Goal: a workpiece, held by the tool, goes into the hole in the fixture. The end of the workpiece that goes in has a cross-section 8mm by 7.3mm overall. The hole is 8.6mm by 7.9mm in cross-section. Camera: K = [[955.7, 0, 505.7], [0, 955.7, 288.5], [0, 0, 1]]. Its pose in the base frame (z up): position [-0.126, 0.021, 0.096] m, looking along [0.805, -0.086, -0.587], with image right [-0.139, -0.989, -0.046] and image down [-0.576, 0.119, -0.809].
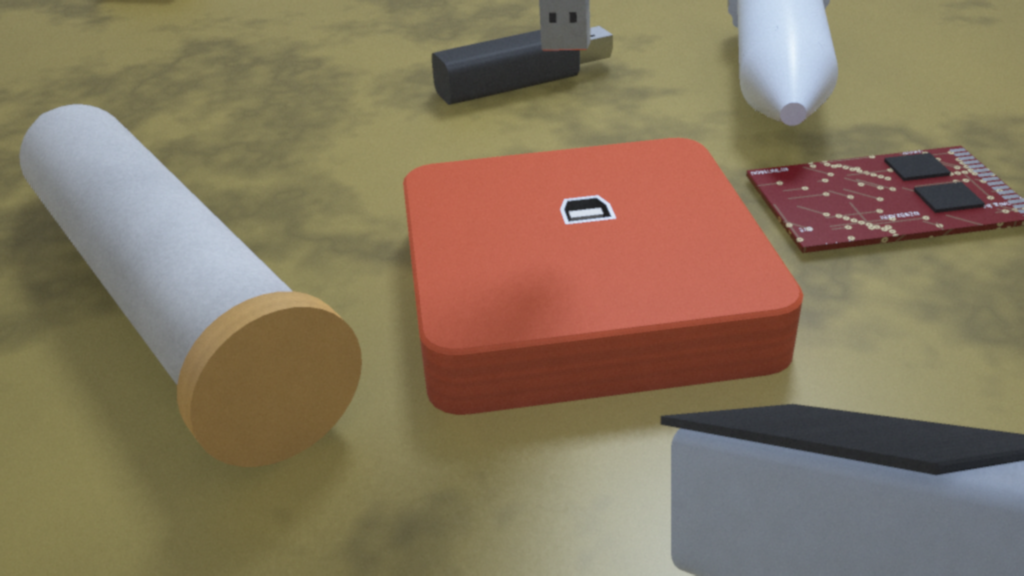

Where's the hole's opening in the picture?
(585, 209)
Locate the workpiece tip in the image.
(567, 44)
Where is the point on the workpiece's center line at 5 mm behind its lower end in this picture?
(566, 16)
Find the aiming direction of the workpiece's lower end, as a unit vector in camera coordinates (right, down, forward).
[0.07, 0.86, 0.50]
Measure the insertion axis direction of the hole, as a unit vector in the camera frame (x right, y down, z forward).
[0.05, 0.81, 0.59]
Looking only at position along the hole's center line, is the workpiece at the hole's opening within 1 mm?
no
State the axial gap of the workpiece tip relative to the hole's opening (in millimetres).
34.3 mm
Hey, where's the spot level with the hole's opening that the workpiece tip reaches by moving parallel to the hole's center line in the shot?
(569, 210)
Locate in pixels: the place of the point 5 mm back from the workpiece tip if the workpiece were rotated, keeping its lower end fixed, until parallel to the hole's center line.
(567, 16)
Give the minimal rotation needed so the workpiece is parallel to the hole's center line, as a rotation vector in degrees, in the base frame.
[1, -6, 0]
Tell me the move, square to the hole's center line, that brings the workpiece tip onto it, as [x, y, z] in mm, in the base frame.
[-0.2, -3.4, 0.0]
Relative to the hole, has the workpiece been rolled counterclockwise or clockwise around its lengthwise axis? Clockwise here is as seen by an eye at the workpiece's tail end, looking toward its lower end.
clockwise
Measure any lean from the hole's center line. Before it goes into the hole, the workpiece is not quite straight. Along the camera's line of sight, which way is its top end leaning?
Away from the camera
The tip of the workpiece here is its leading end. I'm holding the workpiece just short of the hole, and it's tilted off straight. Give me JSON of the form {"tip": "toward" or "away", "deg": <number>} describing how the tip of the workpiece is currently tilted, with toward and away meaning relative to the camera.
{"tip": "toward", "deg": 6}
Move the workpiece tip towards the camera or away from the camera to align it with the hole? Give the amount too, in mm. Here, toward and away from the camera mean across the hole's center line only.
away, 0.4 mm
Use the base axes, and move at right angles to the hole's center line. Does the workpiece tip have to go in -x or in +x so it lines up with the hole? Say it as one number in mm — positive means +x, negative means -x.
-0.2
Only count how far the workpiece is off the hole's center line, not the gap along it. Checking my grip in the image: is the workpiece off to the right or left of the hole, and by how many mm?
Left, 3.3 mm
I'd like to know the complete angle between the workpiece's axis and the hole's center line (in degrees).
6 degrees
